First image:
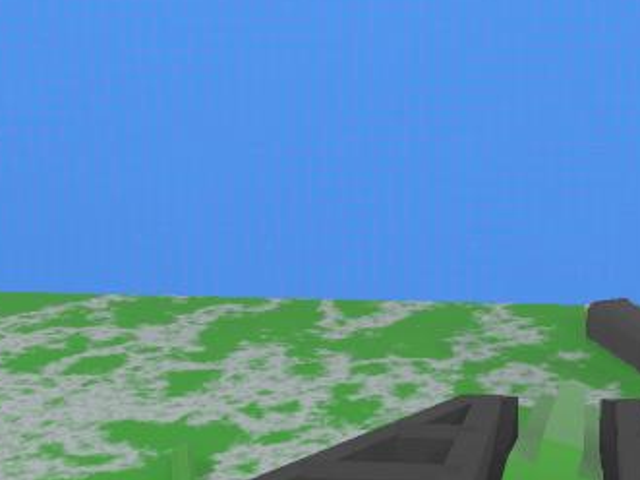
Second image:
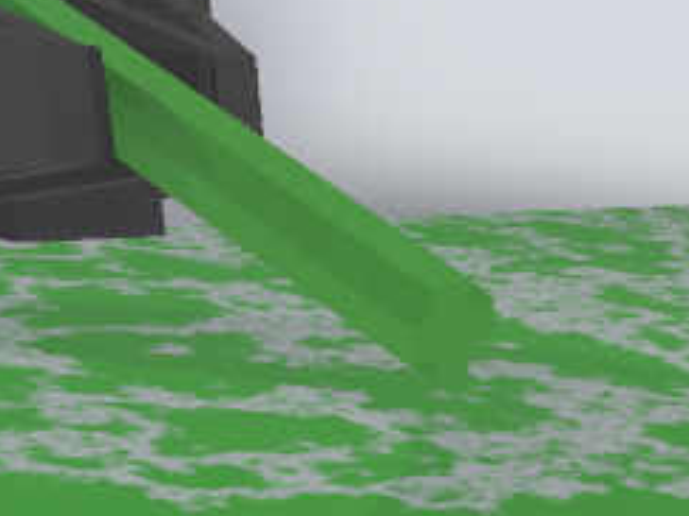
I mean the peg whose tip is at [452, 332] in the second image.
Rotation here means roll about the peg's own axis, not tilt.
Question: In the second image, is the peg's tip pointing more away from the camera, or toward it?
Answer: Toward
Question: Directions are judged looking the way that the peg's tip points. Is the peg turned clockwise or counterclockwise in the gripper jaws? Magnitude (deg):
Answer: Clockwise, 13°
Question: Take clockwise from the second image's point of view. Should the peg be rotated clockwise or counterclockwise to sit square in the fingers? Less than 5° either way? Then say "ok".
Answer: Clockwise
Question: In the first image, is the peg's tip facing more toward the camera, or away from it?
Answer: Away
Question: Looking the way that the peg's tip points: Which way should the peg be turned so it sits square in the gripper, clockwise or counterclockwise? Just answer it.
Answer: Counterclockwise
